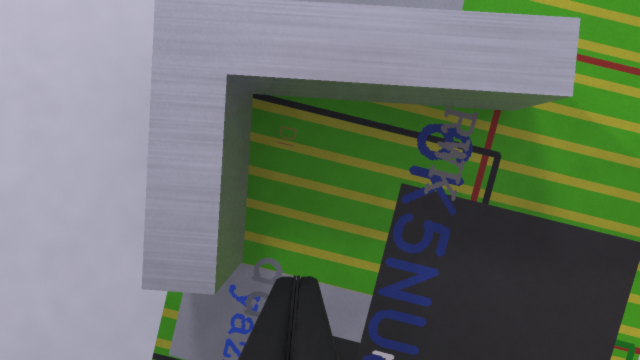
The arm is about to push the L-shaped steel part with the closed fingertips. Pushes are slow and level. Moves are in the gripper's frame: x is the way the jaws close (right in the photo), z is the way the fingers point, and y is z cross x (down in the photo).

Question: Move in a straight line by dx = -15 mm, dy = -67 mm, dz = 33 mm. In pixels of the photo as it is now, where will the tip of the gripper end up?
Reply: [235, 7]

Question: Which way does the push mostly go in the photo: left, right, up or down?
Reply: up

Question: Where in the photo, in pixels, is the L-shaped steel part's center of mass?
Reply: [303, 102]

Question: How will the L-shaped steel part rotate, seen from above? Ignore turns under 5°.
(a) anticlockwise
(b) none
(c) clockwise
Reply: c

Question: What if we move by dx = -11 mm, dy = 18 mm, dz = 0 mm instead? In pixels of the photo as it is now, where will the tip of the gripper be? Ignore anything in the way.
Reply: [261, 327]

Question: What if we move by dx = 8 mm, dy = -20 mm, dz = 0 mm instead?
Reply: [324, 221]
